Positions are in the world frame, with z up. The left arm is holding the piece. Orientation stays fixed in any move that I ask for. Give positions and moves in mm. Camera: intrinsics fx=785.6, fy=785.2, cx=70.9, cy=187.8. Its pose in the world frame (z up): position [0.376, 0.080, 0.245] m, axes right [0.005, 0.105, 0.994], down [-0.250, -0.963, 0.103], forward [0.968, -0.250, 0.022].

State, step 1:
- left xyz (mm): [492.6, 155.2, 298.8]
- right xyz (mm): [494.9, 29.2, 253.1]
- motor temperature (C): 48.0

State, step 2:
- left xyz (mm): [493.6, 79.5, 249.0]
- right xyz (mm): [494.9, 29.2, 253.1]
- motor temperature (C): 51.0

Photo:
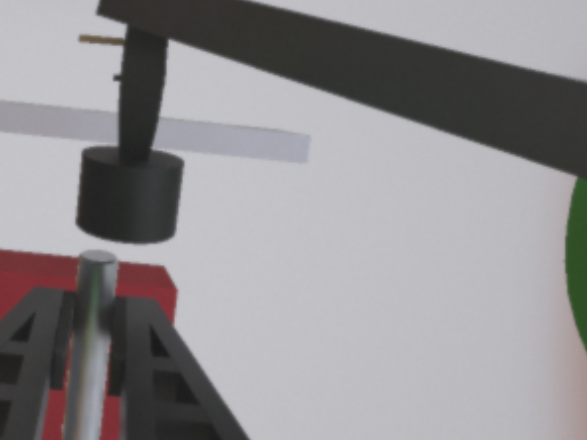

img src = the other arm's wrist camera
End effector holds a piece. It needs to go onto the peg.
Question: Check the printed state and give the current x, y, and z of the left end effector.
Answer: [493.6, 79.5, 249.0]

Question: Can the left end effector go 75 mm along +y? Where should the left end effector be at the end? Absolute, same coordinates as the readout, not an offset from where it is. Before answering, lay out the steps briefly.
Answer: Now at [493.6, 79.5, 249.0]
Move by [0.0, 75.0, 0.0]
x: 493.6 + 0.0 = 493.6
y: 79.5 + 75.0 = 154.5
z: 249.0 + 0.0 = 249.0
Final answer: [493.6, 154.5, 249.0]

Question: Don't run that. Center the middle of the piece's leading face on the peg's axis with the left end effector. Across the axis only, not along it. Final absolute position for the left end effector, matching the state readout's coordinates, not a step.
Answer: [493.8, 79.4, 245.3]
